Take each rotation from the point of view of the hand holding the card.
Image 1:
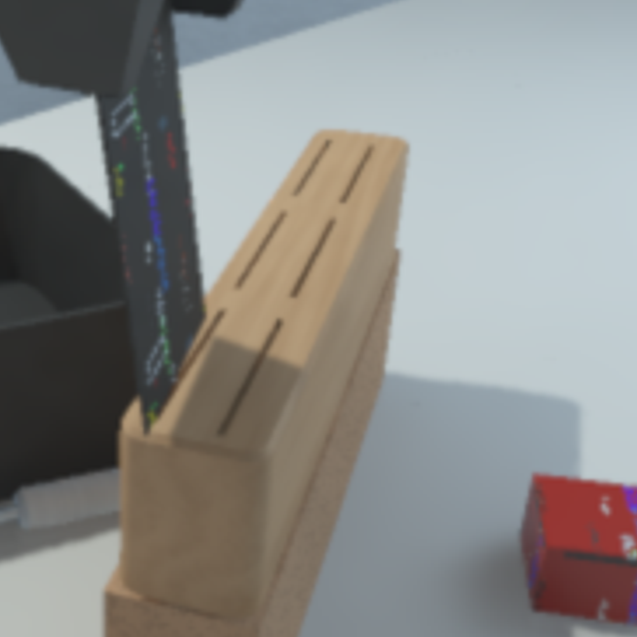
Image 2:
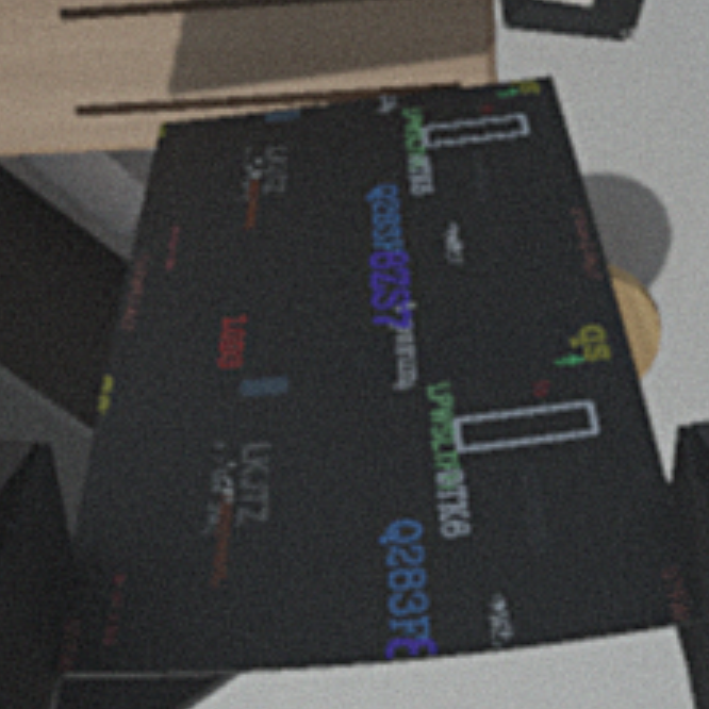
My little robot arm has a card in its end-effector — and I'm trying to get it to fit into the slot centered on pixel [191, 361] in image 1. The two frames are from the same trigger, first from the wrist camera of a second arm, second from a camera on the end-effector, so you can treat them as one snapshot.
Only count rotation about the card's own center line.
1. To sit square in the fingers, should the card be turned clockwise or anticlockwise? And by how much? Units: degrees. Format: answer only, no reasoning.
clockwise, 6°
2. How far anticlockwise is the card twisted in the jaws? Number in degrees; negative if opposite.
+6
